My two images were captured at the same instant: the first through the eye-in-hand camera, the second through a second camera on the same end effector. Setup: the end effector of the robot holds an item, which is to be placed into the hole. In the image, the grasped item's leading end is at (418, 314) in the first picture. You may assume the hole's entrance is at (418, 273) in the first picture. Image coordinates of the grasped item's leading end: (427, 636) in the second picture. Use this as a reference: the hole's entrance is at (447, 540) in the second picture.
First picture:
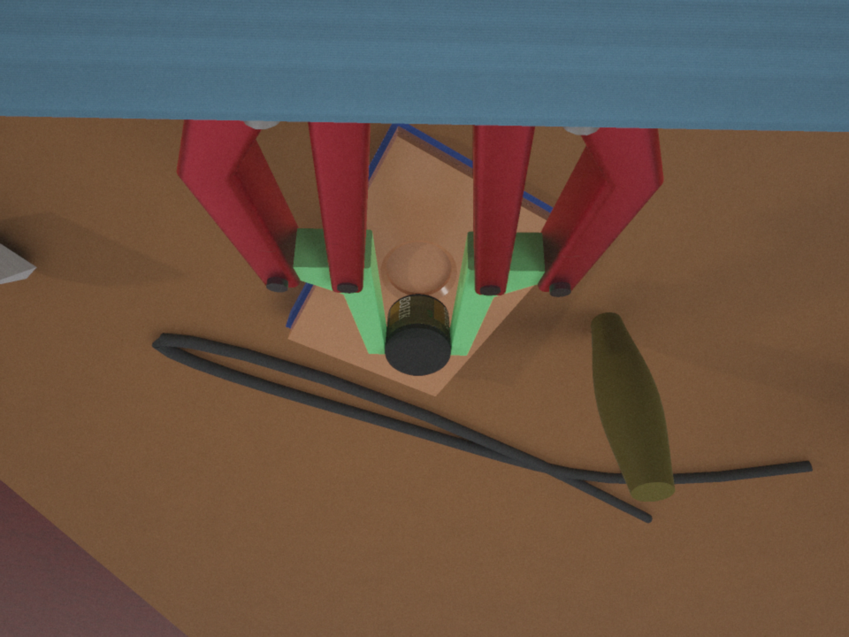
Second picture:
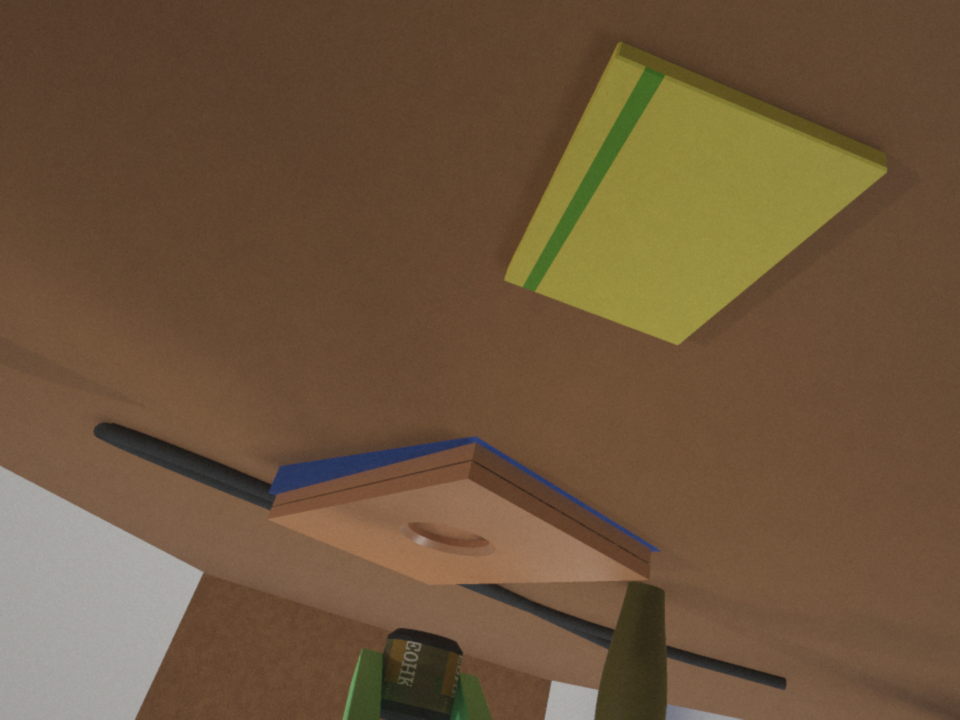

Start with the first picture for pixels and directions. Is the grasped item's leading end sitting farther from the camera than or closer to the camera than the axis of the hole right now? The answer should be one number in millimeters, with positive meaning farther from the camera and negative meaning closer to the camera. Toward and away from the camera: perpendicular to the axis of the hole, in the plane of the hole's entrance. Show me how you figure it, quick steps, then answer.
The first picture: leading end at (418, 314), hole at (418, 273)
The second picture: leading end at (427, 636), hole at (447, 540)
Let g be the gap along the axis, d the offset away from the first picture's camera, and s the offset to the right in the first picture
s ≈ 0.1 mm
In the first picture it looks 13.7 mm out along the axis: 0.57 g + 0.82 d = 13.7
In the second picture it looks 25.1 mm out along the axis: 0.97 g + 0.26 d + 0.04 s = 25.1
Solving: g = 26.3 mm, d = -1.6 mm
Answer: -1.6
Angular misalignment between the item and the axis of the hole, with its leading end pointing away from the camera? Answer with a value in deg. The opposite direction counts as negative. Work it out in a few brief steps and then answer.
Leading end at (418, 314)
20 mm back along its center line: (417, 356)
If it were straight, that would be at (417, 355)
The difference has a component of 0.2 px farther from the camera
At about 2.35 px/mm, that's 0.2 / 2.35 = 0.1 mm
Its tail end leans asin(0.1 / 20) = 0° that way
Answer: 0
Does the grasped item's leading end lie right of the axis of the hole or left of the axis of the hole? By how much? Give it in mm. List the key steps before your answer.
Leading end at (418, 314), hole at (418, 273)
Gap along the axis ≈ 26.5 mm
Pushed straight in, it lands at (419, 269)
Its miss has a component of 0.3 px right
Scale that way ≈ 2.66 px/mm
Offset = 0.3 / 2.66 = 0.1 mm
Answer: 0.1 mm right
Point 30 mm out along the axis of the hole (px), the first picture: (417, 325)
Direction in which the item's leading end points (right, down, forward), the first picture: [0.01, -0.67, 0.75]
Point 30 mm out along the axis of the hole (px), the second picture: (422, 650)
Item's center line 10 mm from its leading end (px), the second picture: (417, 677)
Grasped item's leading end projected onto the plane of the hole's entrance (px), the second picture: (449, 539)
